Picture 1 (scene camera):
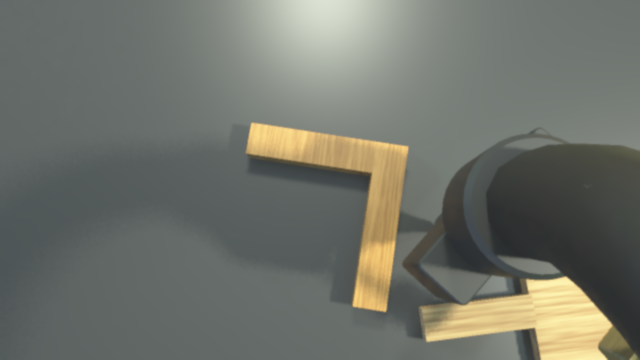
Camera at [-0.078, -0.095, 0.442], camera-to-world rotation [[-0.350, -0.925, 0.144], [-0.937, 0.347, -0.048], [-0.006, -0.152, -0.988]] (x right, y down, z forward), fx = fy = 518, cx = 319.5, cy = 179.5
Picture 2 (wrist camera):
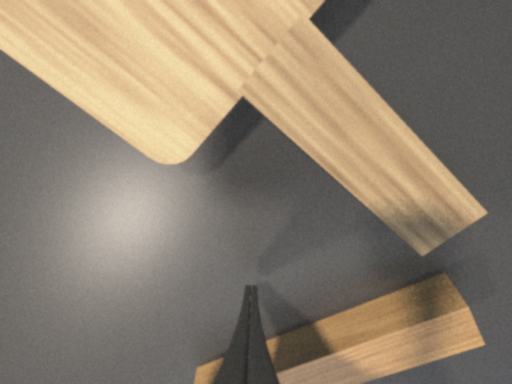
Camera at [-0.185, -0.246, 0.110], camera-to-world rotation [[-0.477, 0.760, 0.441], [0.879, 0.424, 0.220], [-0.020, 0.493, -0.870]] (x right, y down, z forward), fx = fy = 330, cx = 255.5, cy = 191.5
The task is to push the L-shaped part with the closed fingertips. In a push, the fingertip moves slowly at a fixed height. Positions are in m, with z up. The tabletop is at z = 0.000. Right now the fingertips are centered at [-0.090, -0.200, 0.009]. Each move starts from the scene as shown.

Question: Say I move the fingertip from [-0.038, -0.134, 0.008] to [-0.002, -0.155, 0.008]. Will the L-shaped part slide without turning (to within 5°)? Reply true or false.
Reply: true

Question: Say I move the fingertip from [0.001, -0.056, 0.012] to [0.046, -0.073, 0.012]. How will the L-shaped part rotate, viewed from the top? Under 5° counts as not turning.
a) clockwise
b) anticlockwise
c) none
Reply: a
